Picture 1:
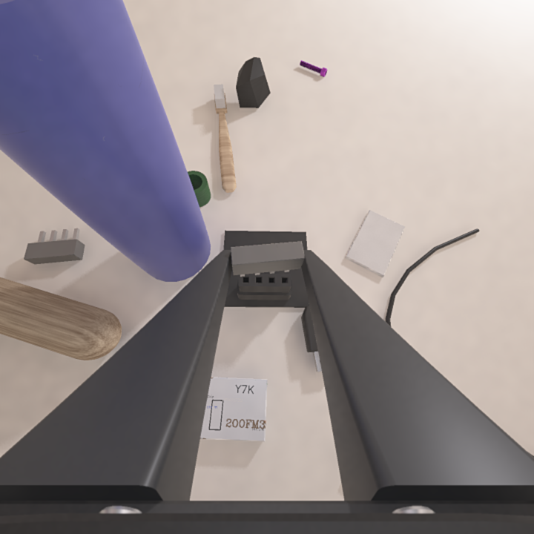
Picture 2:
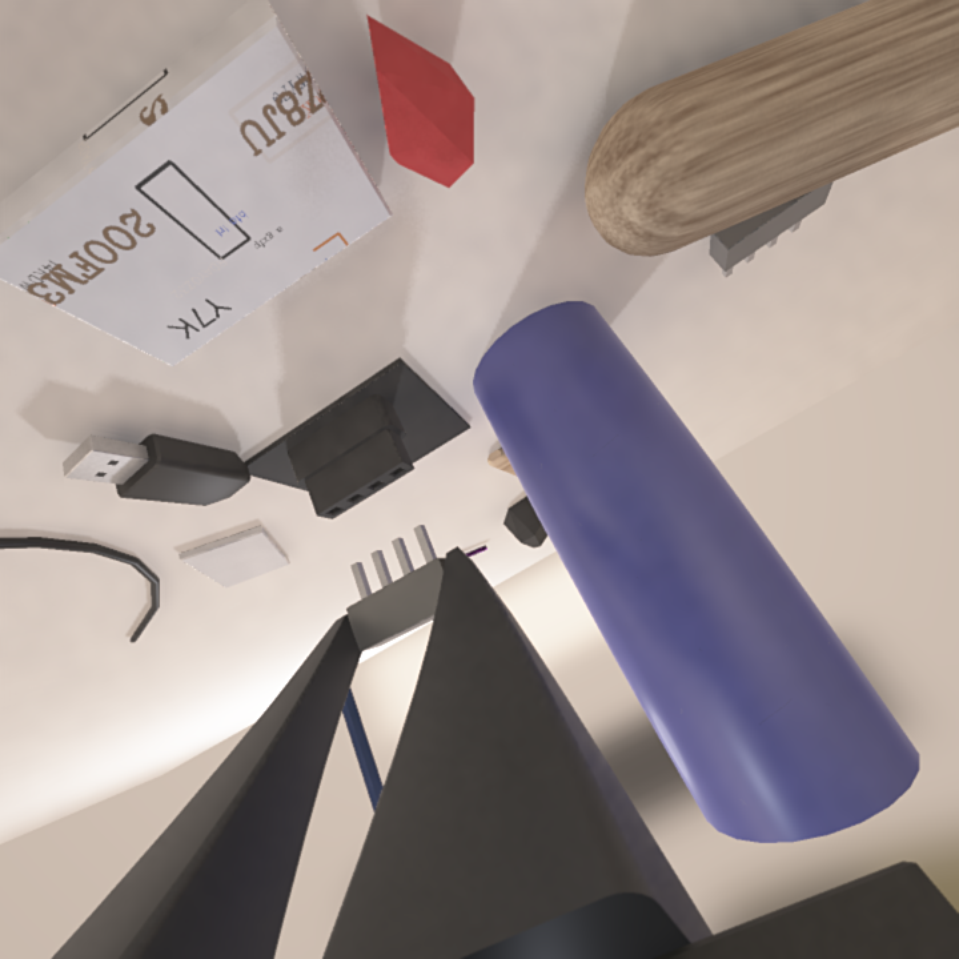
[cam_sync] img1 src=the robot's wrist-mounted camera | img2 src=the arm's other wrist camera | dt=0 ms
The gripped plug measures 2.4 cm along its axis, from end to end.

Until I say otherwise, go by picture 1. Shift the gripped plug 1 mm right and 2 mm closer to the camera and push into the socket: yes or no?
No. That move goes the wrong way. Tilt the gripped plug's rear end 2.4° left, pivoting on its leading end. Roll it 7.6° clockwise, as seen from its rear end. Shift the gripped plug 1 mm right and 2 mm farther from the camera. Then guide it straight in.

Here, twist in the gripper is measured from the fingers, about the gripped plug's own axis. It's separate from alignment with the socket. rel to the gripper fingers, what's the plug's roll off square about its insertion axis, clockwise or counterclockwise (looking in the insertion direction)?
counterclockwise

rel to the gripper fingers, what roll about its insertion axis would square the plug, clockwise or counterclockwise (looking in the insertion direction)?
clockwise
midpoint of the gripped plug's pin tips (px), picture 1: [264, 272]
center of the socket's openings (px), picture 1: [265, 279]
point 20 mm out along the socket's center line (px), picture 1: [266, 267]
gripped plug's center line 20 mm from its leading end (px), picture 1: [267, 256]
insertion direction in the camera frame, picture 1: [-0.03, 0.38, 0.92]
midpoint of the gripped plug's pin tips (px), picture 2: [386, 545]
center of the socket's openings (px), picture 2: [365, 492]
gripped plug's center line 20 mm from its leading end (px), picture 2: [410, 612]
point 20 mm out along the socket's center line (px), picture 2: [389, 550]
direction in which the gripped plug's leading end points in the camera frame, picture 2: [-0.39, -0.86, 0.33]
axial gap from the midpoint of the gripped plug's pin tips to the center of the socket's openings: 19 mm
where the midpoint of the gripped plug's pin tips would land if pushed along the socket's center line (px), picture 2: [364, 489]
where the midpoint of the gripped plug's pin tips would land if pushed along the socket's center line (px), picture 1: [263, 283]
